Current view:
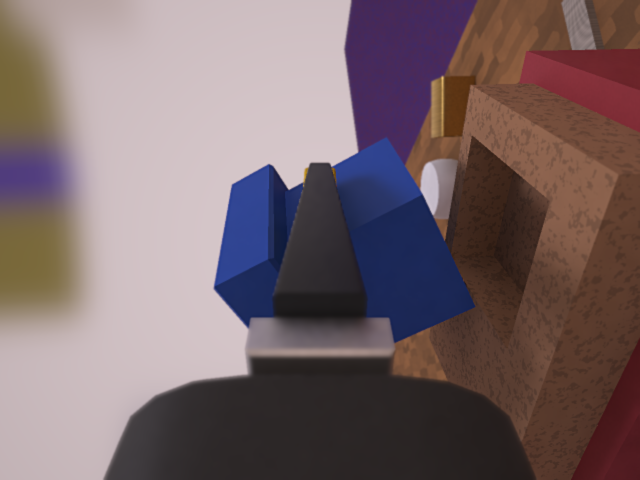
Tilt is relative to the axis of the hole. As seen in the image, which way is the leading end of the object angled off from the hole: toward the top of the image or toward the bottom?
top
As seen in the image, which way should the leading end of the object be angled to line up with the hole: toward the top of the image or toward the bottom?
bottom
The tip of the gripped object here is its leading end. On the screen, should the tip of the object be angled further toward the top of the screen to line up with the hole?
No
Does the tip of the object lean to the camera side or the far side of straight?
It leans to the camera side, by 16°.
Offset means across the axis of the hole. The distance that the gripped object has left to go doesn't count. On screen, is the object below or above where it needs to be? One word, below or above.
above
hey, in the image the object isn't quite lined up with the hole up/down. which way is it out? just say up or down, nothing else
up
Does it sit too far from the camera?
Yes.
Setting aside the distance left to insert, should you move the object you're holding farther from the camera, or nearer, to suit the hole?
Nearer
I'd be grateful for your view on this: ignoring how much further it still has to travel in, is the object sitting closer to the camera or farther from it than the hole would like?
farther
